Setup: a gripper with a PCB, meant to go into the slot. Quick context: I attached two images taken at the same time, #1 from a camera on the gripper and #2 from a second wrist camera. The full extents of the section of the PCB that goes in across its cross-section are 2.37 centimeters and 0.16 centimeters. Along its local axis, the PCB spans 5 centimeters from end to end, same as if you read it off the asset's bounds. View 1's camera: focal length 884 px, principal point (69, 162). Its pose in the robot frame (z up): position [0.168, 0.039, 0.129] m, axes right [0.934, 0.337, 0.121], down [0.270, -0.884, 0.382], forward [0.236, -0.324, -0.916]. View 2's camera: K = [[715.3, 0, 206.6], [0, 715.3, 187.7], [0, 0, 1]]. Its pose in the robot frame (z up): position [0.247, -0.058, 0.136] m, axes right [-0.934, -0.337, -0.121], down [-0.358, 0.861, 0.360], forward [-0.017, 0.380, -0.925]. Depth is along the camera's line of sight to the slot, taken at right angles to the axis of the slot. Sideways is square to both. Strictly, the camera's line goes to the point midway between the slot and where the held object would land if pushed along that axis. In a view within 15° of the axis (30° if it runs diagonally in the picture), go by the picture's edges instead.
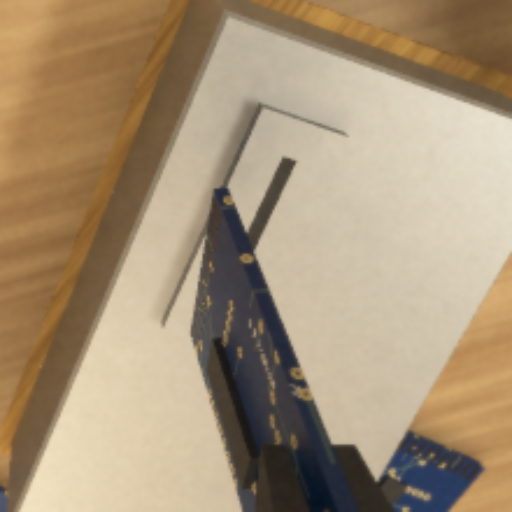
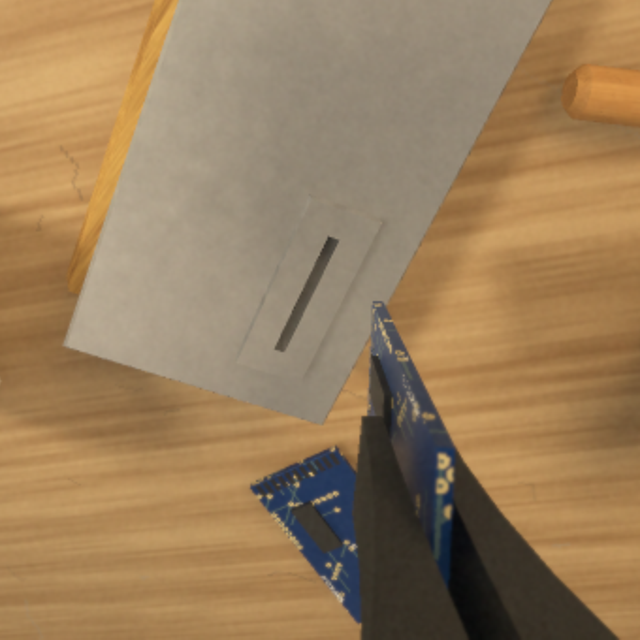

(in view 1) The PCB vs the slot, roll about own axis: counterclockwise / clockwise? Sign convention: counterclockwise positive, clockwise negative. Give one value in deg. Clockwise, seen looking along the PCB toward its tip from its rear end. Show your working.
Across its tip, its midline runs from (200, 264) to (213, 263)
Matched to the slot, that would run from (201, 263) to (213, 265)
So it's rolled about 20° counterclockwise
=> 20

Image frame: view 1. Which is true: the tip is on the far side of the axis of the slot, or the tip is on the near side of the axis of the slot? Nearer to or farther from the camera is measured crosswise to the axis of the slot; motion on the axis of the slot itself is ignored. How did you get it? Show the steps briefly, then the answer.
View 1: tip at (207, 264), slot at (252, 237)
View 2: tip at (374, 376), slot at (305, 296)
Let g be the gap along the axis, d the offset away from view 1's camera, and s the offset to the right in view 1
s ≈ -6.5 mm
In view 1 it looks 0.5 mm out along the axis: 0.48 g + 0.88 d + 0.05 s = 0.5
In view 2 it looks 13.7 mm out along the axis: 0.54 g - 0.82 d + 0.18 s = 13.7
Solving: g = 15.8 mm, d = -7.7 mm
=> Near side

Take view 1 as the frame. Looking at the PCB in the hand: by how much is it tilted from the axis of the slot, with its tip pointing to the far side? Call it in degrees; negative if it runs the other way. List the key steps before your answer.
If it were straight, the PCB would be seen about 29° from end-on
It's seen about 48° from end-on
Its rear end leans 48 - 29 = 19° to the far side, so its tip points to the near side
=> -19

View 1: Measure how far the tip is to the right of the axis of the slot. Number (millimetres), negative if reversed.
-6.5
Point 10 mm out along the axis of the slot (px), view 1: (270, 271)
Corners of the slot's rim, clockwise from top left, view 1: (282, 156), (297, 160), (224, 313), (211, 309)
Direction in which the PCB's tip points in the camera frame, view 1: [-0.12, -0.62, 0.77]
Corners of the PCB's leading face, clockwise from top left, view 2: (372, 300), (382, 301), (376, 451), (365, 450)
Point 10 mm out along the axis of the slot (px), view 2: (311, 330)
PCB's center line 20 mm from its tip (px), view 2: (391, 431)
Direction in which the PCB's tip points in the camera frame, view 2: [0.12, -0.09, 0.99]
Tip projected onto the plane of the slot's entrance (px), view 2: (356, 318)
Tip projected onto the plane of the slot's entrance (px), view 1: (186, 209)
